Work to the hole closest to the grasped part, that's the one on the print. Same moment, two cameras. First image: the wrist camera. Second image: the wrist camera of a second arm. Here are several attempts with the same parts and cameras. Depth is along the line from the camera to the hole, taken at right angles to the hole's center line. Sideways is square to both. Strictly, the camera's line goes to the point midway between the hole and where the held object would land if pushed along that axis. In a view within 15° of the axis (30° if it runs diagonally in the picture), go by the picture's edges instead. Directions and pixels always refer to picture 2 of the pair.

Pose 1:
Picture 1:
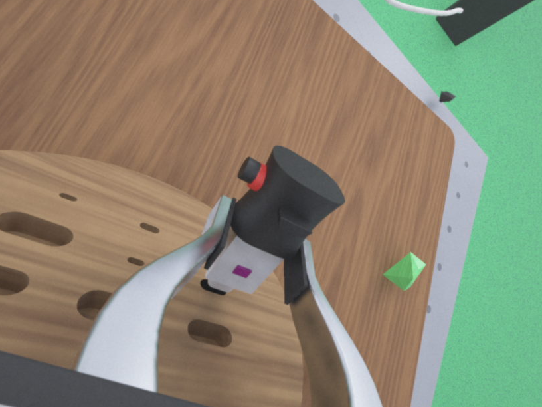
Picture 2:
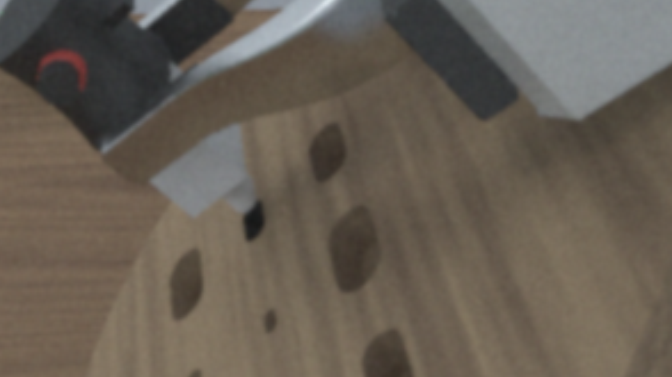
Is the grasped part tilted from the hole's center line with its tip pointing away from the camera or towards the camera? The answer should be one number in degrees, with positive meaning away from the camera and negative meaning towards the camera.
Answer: 3
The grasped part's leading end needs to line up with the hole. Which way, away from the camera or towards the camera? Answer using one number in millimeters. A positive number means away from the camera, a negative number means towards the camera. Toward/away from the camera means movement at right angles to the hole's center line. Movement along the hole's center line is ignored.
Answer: 1.5
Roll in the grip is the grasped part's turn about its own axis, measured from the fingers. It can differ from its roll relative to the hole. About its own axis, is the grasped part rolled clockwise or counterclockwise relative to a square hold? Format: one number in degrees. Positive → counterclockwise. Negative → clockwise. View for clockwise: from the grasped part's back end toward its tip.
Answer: 5
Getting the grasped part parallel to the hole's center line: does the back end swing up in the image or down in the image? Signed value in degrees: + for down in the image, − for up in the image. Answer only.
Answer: 5
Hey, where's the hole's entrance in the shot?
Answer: [253, 220]
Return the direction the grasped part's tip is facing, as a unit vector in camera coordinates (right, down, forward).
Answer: [0.71, 0.55, 0.44]

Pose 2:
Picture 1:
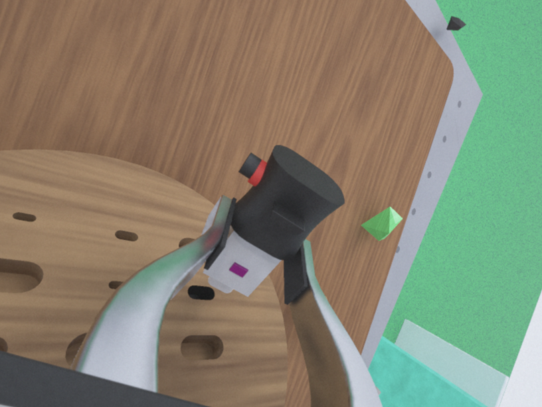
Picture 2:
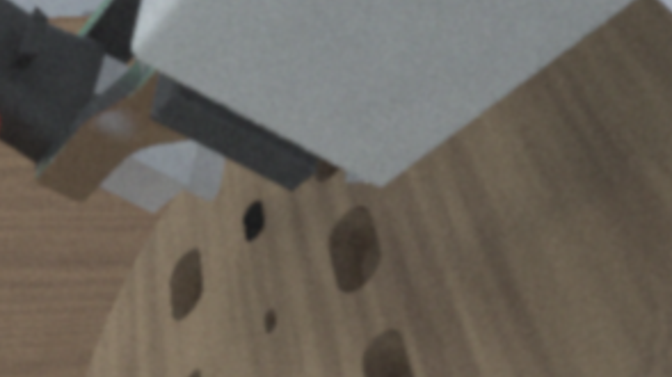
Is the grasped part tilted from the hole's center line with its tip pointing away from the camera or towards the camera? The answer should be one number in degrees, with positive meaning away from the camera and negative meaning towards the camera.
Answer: -3
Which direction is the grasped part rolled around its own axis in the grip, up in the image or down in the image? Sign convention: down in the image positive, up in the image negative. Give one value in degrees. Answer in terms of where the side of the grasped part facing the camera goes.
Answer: 6
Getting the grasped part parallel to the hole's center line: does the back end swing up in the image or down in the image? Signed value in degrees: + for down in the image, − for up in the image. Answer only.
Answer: -7
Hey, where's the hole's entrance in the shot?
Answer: [253, 220]
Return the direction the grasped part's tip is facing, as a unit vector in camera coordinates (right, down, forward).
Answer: [0.86, 0.40, 0.32]

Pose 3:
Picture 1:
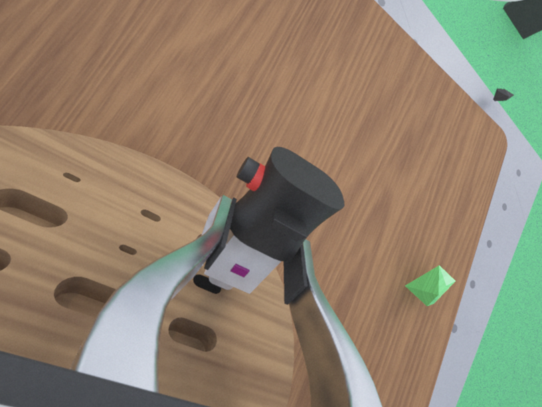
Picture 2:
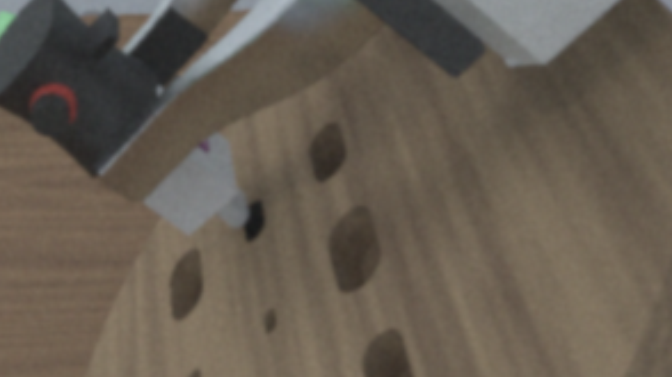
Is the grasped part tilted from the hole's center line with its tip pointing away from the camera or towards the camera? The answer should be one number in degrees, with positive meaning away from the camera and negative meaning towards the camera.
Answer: 3
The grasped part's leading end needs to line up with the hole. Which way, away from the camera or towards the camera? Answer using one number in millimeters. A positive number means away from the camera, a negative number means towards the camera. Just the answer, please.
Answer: -4.9
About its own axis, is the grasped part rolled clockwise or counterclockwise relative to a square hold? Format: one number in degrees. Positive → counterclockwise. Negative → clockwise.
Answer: -1
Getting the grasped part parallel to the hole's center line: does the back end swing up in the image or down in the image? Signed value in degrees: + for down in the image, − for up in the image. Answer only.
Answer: 2
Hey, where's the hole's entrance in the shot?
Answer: [253, 220]
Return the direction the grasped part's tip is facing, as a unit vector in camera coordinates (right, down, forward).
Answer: [0.75, 0.51, 0.43]

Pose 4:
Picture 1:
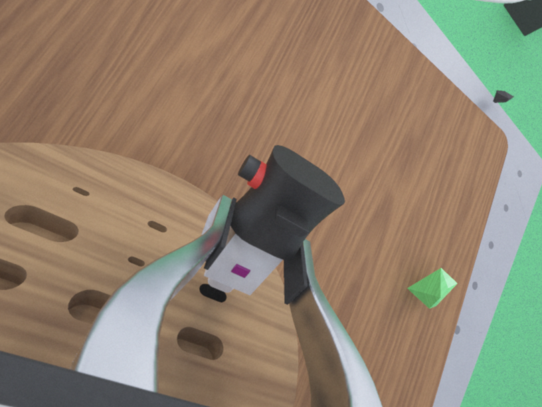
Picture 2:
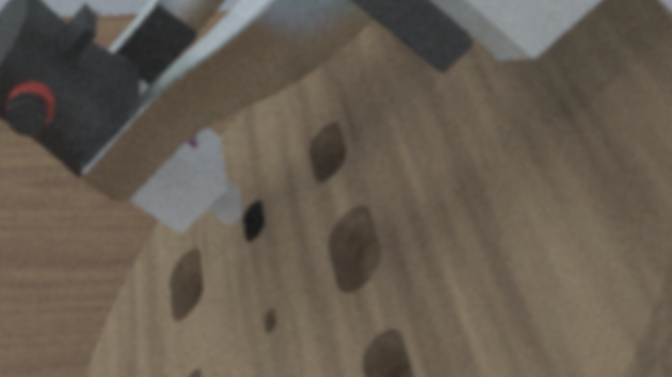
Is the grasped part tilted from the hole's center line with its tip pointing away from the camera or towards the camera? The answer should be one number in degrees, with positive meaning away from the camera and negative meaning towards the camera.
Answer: 0
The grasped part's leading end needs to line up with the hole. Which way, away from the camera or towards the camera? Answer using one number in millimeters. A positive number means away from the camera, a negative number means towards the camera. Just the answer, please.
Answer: 0.0
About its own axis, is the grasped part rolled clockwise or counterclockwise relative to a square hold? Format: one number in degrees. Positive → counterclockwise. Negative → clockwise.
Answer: 0
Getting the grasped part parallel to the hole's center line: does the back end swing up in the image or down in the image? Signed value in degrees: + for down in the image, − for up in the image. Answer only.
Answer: 0
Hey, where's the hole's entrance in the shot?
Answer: [253, 220]
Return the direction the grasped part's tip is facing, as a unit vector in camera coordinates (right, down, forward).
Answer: [0.78, 0.49, 0.38]
